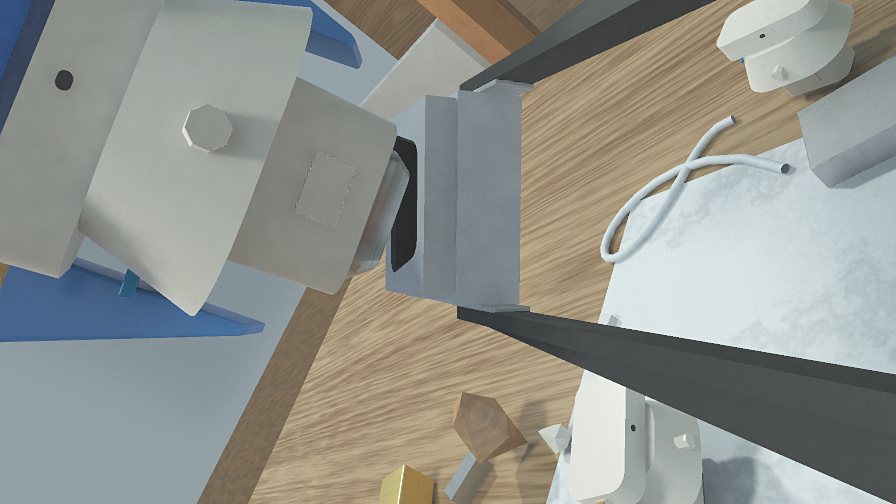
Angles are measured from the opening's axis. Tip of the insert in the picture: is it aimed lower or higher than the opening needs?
lower
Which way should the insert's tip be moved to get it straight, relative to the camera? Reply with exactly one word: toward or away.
toward
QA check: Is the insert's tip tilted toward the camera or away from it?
The tip is tilted 5° away from the camera.
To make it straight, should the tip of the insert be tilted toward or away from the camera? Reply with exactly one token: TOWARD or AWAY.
TOWARD
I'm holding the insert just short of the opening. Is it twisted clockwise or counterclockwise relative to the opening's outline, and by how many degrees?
Clockwise, 3 degrees.
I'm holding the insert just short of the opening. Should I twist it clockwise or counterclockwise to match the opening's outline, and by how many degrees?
Counterclockwise, 3 degrees.
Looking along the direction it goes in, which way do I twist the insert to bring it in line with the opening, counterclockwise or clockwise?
Twist it 3° counterclockwise.
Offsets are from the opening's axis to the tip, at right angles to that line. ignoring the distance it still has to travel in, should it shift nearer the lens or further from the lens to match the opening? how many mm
further from the lens, 25.3 mm
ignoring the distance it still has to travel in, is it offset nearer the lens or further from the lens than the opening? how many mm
nearer the lens, 25.3 mm
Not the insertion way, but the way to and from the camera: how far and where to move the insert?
25.3 mm farther from the camera
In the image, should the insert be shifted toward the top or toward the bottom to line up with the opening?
Toward the top
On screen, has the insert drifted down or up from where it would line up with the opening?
Down
